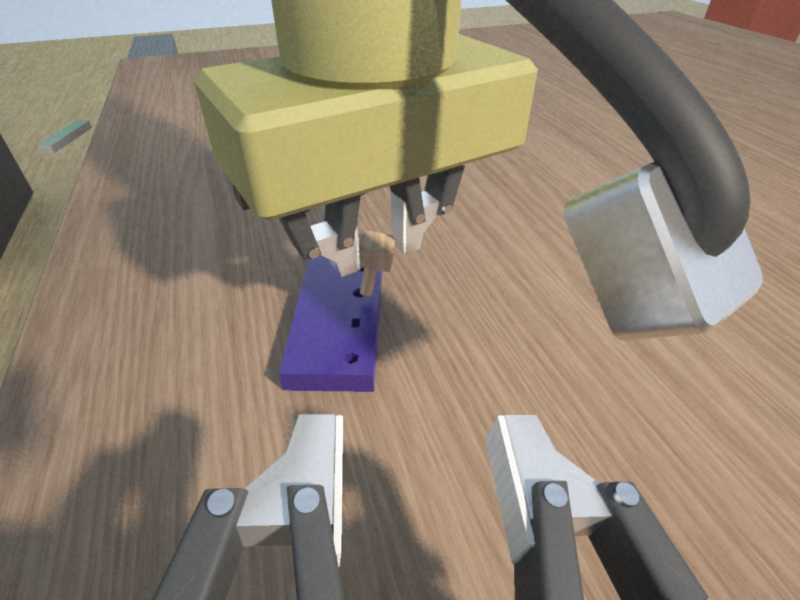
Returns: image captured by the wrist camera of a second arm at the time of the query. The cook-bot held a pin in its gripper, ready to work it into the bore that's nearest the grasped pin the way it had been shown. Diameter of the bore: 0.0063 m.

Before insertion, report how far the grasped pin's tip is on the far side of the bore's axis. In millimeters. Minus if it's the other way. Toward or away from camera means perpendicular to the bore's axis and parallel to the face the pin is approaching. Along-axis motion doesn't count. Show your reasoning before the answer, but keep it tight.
Bottom at [366, 292], bore at [359, 292]
Gap along the axis ≈ 5.3 mm
Pushed straight in, it lands at [366, 300]
Its miss has a component of 8.3 px toward the camera
Scale that way ≈ 1.31 px/mm
Offset = 8.3 / 1.31 = 6.3 mm
Answer: -6.3
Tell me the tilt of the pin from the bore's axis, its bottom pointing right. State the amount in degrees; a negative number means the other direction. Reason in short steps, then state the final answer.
Bottom at [366, 292]
20 mm back along its center line: [372, 257]
If it were straight, that would be at [364, 259]
The difference has a component of 8.9 px right
At about 2.15 px/mm, that's 8.9 / 2.15 = 4.1 mm
Its rear end leans asin(4.1 / 20) = 12° that way, so its bottom points left
Answer: -12
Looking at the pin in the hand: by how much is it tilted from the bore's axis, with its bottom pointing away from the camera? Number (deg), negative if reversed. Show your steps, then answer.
Bottom at [366, 292]
20 mm back along its center line: [372, 257]
If it were straight, that would be at [364, 259]
The difference has a component of 2.6 px away from the camera
At about 1.28 px/mm, that's 2.6 / 1.28 = 2.0 mm
Its rear end leans asin(2.0 / 20) = 6° that way, so its bottom points toward the camera
Answer: -6
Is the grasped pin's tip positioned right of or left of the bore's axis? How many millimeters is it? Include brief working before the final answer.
Bottom at [366, 292], bore at [359, 292]
Gap along the axis ≈ 5.3 mm
Pushed straight in, it lands at [366, 300]
Its miss has a component of 6.6 px right
Scale that way ≈ 1.99 px/mm
Offset = 6.6 / 1.99 = 3.3 mm
Answer: Right, 3.3 mm
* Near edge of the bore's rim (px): [359, 296]
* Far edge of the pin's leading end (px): [365, 289]
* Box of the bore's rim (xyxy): [353, 288, 365, 296]
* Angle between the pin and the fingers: 13 degrees
